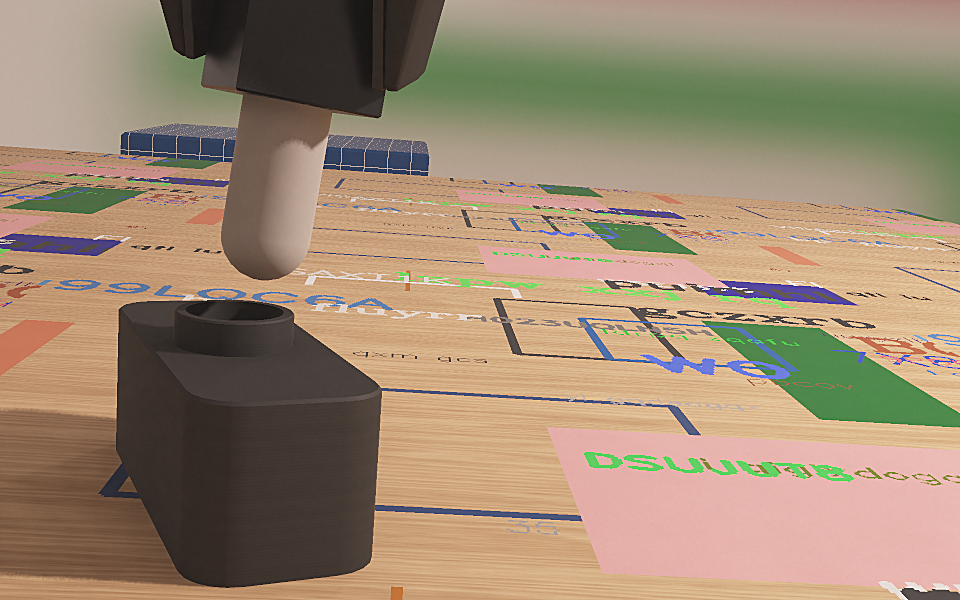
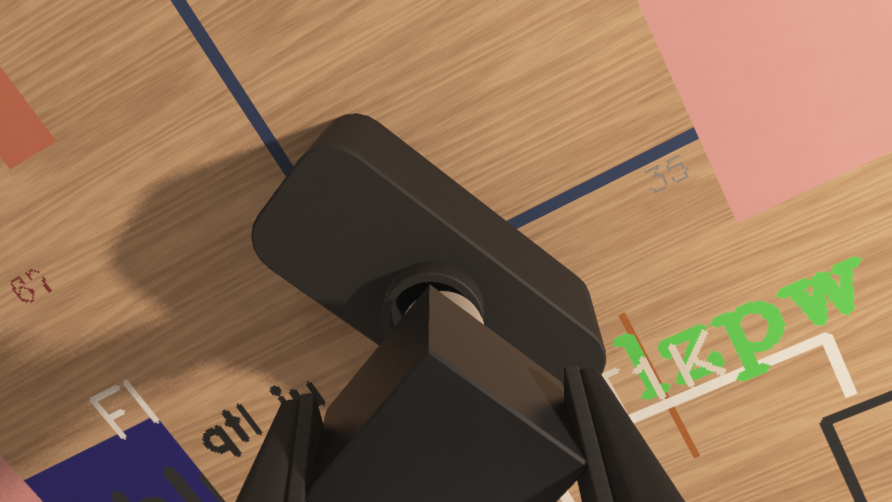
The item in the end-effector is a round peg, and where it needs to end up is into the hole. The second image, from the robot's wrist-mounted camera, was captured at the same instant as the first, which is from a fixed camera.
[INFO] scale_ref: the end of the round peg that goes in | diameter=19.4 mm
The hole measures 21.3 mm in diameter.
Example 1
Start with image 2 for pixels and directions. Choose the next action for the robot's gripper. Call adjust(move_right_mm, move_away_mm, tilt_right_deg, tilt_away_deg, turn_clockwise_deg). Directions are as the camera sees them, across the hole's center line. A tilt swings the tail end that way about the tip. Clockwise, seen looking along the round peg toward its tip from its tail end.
adjust(-2.3, 4.6, -3, 7, 0)
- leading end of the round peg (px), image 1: [258, 278]
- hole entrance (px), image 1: [235, 310]
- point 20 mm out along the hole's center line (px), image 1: [238, 220]
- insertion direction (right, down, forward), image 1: [-0.07, 0.98, 0.18]
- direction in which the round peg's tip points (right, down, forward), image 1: [-0.18, 0.98, 0.11]
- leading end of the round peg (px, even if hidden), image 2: [441, 318]
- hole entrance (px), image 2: [431, 320]
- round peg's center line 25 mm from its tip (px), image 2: [443, 362]
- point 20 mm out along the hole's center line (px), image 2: [425, 361]
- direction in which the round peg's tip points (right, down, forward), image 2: [-0.03, -0.28, 0.96]
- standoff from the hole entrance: 7.0 mm
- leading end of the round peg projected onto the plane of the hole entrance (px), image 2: [443, 305]
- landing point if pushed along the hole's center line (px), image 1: [257, 309]

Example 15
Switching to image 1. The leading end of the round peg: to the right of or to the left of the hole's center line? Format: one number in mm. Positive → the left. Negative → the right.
-4.9

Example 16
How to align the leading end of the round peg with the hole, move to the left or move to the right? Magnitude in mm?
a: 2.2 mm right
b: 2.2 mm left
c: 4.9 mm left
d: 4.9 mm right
c

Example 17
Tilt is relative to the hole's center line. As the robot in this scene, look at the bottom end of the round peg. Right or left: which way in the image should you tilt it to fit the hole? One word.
right

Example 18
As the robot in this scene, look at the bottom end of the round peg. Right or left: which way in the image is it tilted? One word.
left
